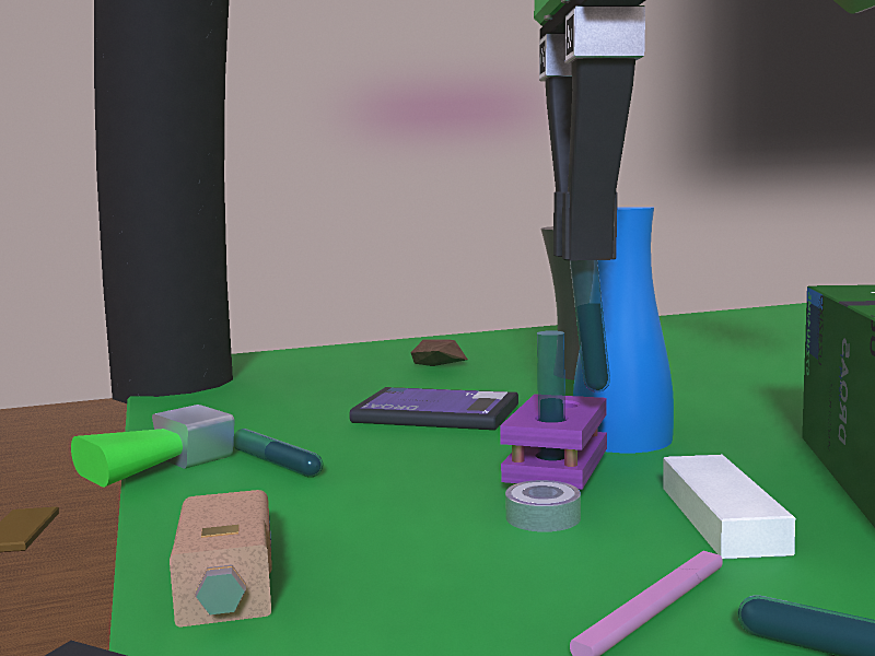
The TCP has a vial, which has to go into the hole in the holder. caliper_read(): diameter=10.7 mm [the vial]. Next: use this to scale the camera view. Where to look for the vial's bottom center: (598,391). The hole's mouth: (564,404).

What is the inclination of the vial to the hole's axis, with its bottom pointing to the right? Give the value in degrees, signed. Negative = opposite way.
6

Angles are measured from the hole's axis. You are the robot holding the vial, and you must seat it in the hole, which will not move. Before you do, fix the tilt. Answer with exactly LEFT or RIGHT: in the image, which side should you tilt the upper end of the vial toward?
RIGHT

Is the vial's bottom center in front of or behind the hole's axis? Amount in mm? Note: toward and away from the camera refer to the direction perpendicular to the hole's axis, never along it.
in front, 16.3 mm

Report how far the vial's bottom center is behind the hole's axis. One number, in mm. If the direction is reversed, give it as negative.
-16.3

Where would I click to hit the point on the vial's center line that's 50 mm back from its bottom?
(584,268)

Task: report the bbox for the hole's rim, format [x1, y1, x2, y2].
[550, 400, 578, 407]

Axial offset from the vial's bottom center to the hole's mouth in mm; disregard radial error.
9.5 mm

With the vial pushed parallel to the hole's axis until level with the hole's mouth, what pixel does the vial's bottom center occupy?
(598,414)
